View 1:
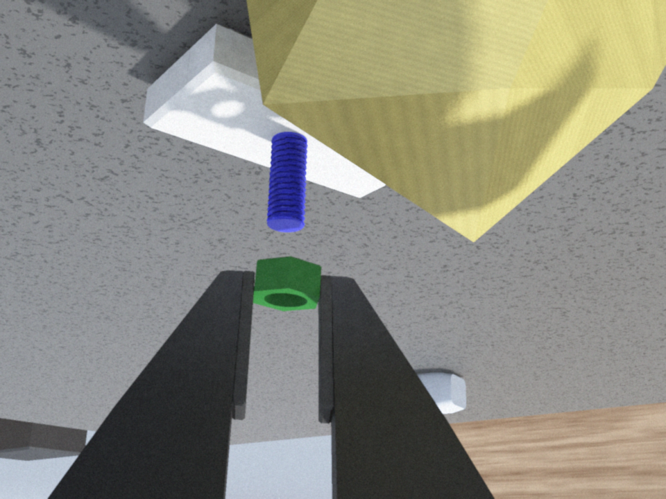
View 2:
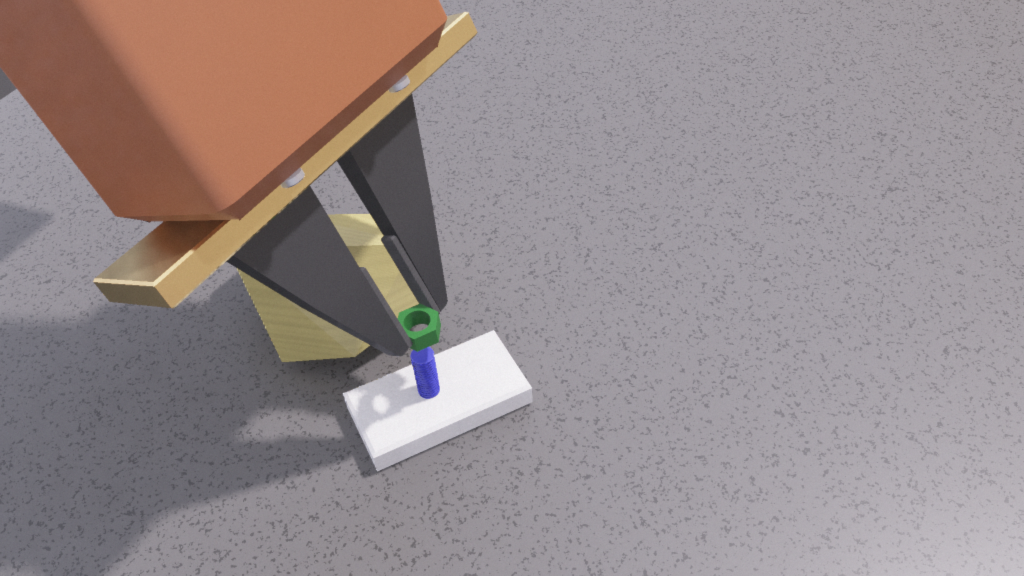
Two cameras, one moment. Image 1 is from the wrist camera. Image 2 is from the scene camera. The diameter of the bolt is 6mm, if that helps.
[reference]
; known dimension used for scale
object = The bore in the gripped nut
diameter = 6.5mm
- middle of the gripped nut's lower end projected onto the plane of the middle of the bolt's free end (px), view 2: (424,352)
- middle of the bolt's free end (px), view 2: (422,354)
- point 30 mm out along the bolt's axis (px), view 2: (405,270)
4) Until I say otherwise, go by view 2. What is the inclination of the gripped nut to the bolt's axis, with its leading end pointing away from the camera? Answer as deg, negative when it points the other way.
0.2
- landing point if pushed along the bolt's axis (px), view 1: (290,226)
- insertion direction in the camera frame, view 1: [0.03, -0.94, 0.35]
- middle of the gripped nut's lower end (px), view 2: (420,334)
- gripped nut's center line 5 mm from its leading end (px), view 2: (417,321)
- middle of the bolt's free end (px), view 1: (285,225)
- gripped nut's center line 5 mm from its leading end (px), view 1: (285,299)
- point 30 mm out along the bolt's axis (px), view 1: (275,421)
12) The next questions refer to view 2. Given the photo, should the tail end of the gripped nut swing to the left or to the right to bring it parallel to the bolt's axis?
right
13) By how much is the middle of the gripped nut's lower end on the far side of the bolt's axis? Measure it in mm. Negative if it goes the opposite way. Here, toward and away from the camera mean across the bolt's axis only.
0.5
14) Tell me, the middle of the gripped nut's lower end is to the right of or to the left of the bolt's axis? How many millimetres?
0.6 mm right
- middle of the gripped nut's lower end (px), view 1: (288,268)
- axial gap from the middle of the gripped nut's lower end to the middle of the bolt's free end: 6.9 mm
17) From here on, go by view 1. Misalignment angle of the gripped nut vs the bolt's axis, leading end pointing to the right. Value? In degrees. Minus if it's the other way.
1.7
